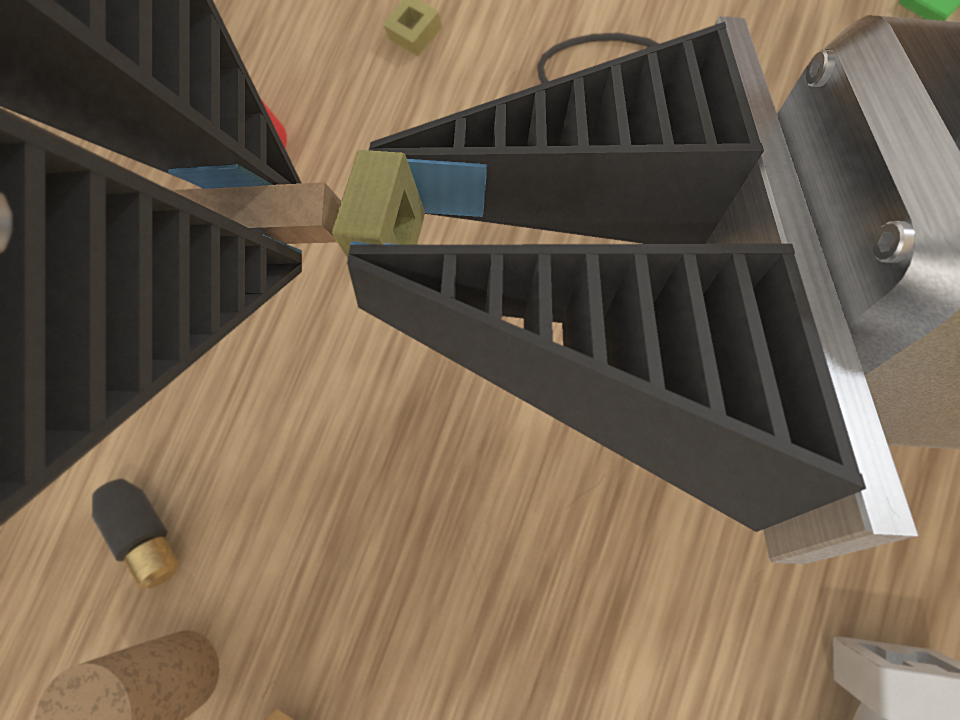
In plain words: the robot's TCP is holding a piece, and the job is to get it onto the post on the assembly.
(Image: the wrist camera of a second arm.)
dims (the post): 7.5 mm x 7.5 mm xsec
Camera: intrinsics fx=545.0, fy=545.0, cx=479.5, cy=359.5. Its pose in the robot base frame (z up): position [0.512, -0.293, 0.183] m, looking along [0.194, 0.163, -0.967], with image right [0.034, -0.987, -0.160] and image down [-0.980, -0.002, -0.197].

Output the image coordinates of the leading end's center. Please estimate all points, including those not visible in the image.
(360, 220)

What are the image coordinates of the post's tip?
(332, 213)

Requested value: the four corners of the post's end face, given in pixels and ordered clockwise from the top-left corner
(324, 182), (342, 202), (339, 242), (321, 225)

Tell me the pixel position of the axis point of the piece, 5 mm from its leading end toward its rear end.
(388, 222)

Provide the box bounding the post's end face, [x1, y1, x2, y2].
[321, 182, 342, 242]

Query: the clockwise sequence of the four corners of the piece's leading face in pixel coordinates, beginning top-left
(357, 147), (385, 209), (363, 285), (329, 233)

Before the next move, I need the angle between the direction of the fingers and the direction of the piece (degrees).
12.4 deg

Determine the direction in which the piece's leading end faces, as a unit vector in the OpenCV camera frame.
[-0.98, -0.13, 0.17]

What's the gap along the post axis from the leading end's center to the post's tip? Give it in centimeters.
0.5 cm

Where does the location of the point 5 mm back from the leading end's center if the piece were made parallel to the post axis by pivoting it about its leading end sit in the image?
(389, 218)

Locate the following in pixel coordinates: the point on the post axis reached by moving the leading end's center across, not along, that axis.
(361, 212)

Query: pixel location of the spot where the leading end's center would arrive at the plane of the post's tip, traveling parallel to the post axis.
(331, 221)

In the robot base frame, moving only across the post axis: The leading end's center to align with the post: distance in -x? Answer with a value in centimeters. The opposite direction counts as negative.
-0.1

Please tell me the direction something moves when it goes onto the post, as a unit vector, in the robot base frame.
[0.00, 1.00, 0.01]

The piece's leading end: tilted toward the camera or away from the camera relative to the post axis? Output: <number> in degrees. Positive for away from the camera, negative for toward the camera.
3.0

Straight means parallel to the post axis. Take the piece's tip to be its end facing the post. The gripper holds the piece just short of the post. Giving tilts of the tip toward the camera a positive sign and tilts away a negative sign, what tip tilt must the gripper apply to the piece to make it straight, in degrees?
+3.0°

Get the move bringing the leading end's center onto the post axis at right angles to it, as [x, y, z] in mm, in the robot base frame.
[1.5, 0.0, -0.1]

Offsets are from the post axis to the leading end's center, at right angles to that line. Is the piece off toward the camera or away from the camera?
toward the camera

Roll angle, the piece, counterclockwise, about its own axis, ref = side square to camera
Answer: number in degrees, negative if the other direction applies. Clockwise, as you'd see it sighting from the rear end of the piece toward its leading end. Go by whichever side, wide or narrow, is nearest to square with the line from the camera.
-33.1

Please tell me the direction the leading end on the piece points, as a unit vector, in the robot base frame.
[0.13, 0.99, 0.02]

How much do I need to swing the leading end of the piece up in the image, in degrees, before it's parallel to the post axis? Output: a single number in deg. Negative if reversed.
-6.8

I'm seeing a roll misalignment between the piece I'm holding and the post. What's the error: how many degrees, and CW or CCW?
11.5° CW

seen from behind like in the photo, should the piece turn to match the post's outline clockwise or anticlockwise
anticlockwise

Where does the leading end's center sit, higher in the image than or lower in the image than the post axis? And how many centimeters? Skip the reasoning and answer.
lower, 0.1 cm

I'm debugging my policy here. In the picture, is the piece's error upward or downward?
Downward

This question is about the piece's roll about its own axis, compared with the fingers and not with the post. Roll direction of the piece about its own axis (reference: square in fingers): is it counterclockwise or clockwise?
counterclockwise
